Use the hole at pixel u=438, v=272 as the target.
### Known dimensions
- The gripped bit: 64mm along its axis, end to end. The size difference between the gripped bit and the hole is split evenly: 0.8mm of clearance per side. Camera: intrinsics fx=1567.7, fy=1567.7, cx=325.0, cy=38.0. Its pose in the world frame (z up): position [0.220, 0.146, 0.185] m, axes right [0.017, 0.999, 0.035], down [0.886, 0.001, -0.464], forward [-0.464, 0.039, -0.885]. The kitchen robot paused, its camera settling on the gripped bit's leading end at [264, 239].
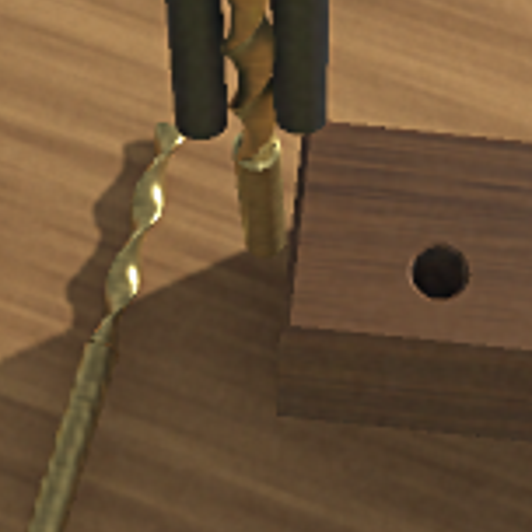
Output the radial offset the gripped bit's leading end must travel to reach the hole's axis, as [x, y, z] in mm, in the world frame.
[3.3, 21.3, 0.0]

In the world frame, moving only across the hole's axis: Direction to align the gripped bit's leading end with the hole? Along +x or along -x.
+x

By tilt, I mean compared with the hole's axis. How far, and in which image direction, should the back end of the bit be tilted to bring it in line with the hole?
1.7° to the right

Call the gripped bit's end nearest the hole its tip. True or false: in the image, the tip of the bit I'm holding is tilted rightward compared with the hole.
True

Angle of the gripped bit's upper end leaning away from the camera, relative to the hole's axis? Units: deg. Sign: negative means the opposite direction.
-0.9

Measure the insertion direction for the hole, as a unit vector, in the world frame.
[0.00, 0.00, -1.00]
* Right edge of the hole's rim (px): [465, 276]
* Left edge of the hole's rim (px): [411, 267]
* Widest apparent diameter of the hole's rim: 55 px
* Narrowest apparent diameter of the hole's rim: 51 px
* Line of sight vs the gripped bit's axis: 19.8°
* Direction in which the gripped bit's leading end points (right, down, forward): [0.00, 0.45, 0.89]
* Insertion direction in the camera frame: [-0.03, 0.46, 0.89]
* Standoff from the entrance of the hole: 0.0028 m
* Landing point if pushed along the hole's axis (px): [264, 247]
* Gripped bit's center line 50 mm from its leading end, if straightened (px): [265, 51]
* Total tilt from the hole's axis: 1.9°
